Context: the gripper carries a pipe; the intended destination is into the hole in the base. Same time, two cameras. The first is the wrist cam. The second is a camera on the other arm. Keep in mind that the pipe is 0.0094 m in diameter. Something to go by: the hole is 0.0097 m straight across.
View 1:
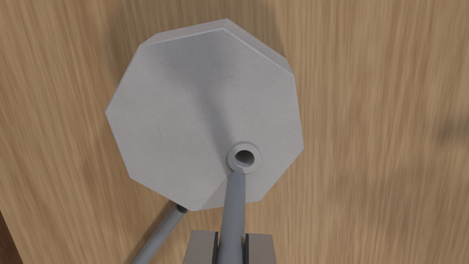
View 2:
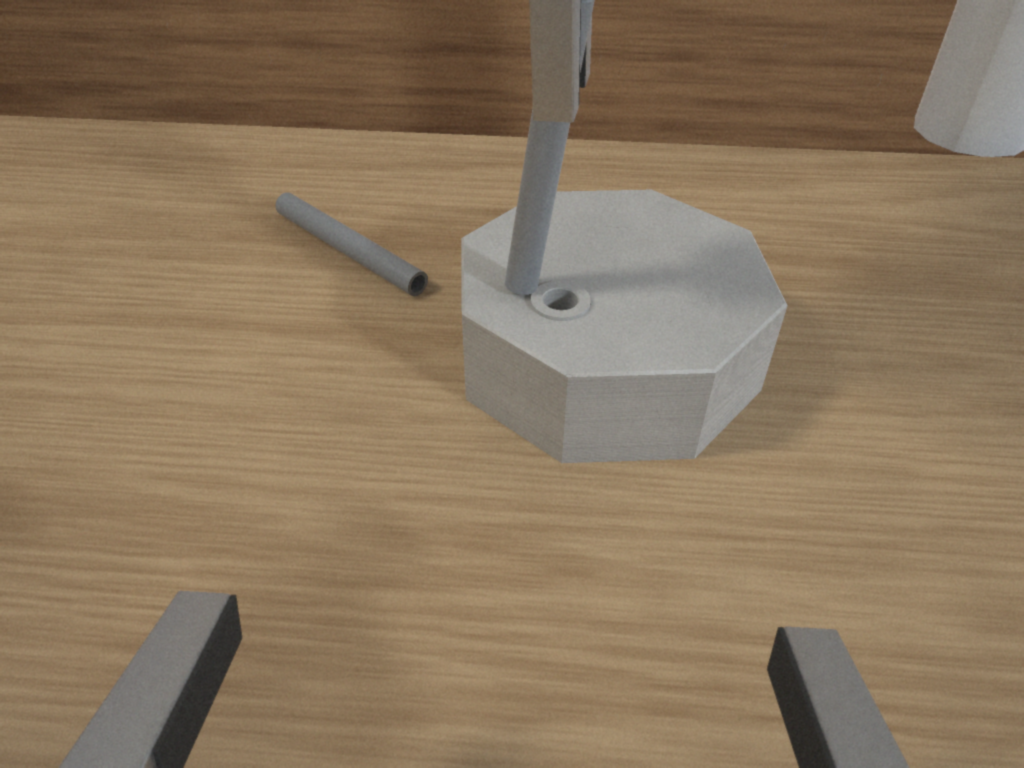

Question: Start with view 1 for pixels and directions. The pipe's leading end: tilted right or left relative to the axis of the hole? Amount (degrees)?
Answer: Right, 0.6 degrees

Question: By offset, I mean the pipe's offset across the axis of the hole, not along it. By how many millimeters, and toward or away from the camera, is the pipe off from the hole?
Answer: 12 mm away from the camera.

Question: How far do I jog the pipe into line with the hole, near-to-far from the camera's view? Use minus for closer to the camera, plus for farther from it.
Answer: -12 mm

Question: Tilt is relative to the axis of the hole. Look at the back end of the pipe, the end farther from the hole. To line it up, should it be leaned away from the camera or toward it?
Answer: Away

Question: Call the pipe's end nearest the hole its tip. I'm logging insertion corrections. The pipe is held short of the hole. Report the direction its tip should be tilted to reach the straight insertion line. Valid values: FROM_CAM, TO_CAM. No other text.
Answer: TO_CAM
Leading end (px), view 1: (236, 179)
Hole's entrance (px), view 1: (244, 159)
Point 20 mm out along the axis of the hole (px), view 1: (244, 181)
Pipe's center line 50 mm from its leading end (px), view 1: (232, 237)
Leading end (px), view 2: (521, 284)
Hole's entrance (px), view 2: (560, 298)
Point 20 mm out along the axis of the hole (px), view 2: (564, 236)
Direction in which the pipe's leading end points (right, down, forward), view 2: [-0.14, 0.71, 0.69]
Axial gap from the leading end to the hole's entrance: 1 mm
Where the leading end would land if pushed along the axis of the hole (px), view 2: (521, 286)
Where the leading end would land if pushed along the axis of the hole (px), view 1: (236, 179)

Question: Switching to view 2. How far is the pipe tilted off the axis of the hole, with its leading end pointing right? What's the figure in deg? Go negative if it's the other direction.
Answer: -7.5
